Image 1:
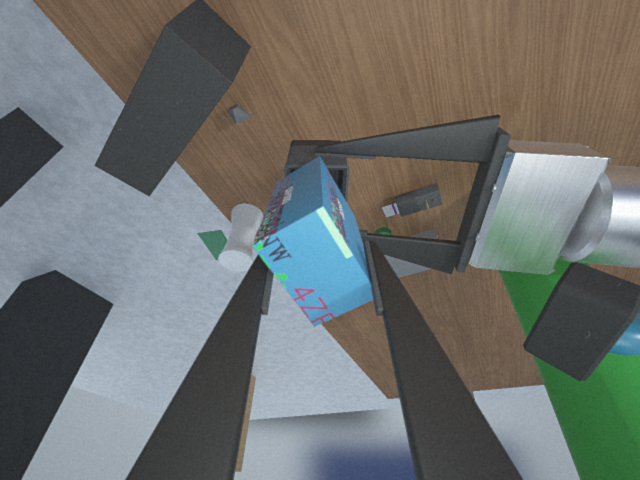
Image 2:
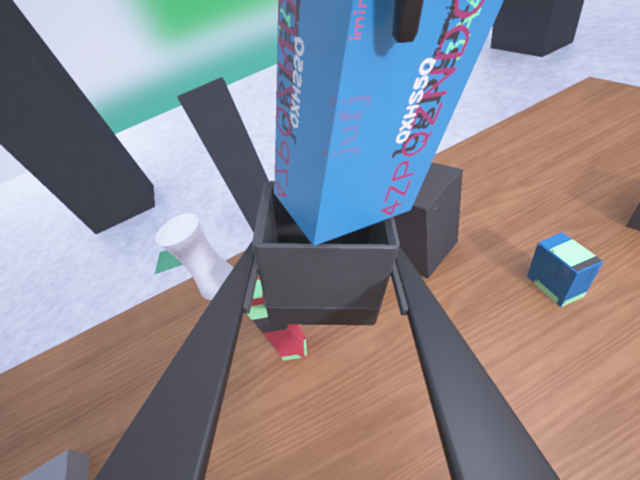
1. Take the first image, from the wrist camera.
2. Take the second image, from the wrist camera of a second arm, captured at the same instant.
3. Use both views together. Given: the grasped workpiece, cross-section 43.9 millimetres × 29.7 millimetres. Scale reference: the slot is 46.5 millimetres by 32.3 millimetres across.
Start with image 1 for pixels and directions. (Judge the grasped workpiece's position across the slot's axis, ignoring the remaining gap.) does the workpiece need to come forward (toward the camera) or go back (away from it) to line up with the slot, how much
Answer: back, 6.6 mm
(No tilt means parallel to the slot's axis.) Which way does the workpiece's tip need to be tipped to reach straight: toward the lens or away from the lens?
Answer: Toward the lens, by 6°.
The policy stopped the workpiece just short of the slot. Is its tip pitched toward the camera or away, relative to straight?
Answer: Its tip is pitched away from the camera.
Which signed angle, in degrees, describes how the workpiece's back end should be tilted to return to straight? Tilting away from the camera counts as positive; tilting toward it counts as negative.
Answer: +6°
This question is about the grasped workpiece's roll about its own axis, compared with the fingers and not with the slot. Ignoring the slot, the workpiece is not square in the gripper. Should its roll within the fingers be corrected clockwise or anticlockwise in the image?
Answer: Clockwise
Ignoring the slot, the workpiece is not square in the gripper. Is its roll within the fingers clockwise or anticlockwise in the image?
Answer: Anticlockwise
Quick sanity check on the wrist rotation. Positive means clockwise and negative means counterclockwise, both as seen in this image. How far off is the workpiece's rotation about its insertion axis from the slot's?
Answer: -31°
